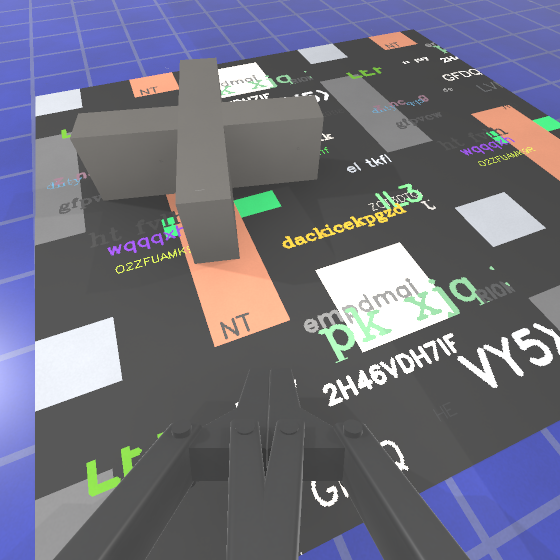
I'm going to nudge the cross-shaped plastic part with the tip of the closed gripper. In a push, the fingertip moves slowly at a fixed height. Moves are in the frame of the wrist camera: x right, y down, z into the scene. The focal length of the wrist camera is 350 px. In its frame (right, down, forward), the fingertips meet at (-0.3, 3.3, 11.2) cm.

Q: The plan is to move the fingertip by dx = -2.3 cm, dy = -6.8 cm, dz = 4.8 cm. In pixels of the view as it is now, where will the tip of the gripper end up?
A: (223, 203)

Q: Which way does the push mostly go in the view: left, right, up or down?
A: up

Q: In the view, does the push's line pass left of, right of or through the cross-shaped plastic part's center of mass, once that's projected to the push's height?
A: Through it

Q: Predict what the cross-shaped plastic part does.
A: It slides along with almost no turn.
